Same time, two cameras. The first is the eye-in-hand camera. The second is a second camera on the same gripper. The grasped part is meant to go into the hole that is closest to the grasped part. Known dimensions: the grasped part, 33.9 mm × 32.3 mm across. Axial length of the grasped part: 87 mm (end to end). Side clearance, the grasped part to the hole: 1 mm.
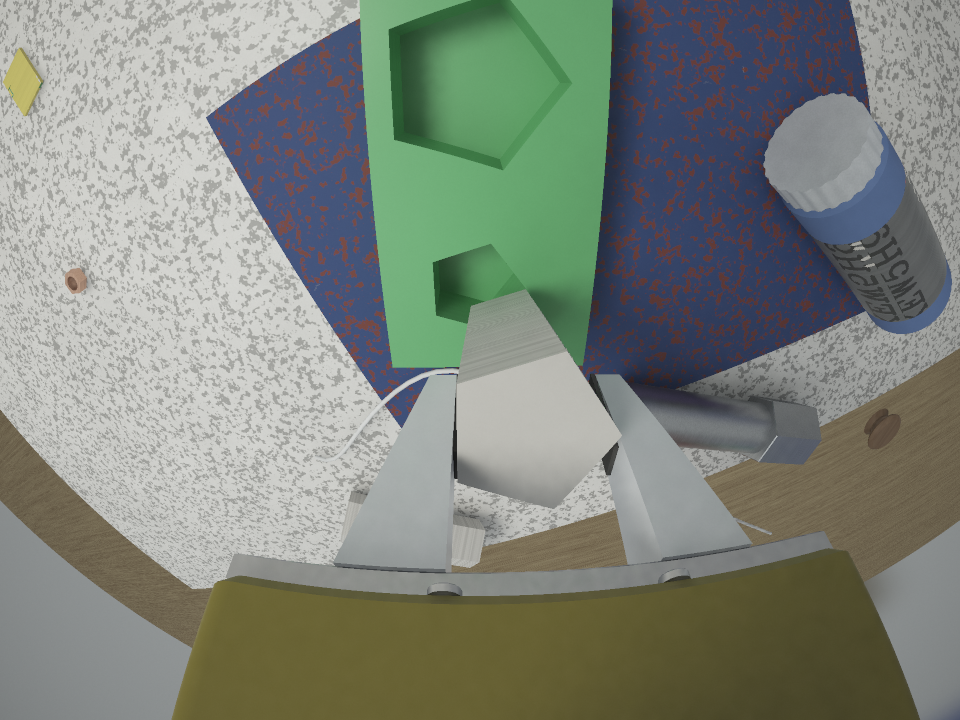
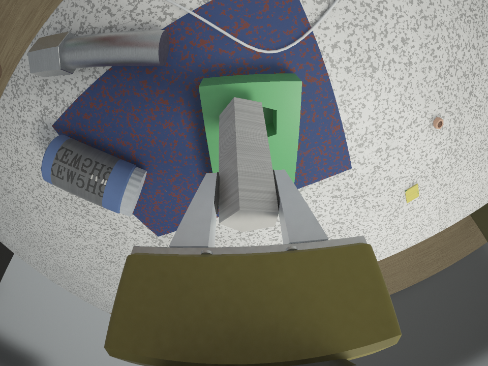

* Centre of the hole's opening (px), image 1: (475, 289)
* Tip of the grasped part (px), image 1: (509, 334)
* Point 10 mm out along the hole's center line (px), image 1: (475, 301)
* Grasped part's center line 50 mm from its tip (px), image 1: (519, 376)
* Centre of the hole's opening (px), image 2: (258, 123)
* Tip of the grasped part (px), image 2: (242, 113)
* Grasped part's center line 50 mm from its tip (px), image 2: (246, 167)
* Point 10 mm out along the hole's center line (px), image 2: (259, 128)
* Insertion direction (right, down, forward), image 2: [-0.02, -0.64, 0.77]
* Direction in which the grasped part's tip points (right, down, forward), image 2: [-0.05, -0.85, 0.53]
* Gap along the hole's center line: 10.0 mm
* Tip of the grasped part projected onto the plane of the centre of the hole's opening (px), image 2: (242, 109)
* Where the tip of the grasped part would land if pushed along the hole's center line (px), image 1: (508, 320)
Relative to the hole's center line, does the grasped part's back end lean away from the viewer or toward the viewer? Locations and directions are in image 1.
Toward
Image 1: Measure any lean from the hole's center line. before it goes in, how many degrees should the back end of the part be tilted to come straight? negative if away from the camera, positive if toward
-19°
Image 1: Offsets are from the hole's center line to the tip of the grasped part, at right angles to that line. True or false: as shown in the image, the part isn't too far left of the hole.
True
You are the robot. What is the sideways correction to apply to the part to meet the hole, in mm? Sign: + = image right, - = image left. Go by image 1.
-11.7 mm
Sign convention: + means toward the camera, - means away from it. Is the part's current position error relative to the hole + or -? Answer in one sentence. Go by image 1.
The error is -.
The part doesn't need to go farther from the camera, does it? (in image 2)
Yes, it does.
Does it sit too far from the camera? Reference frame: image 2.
No.
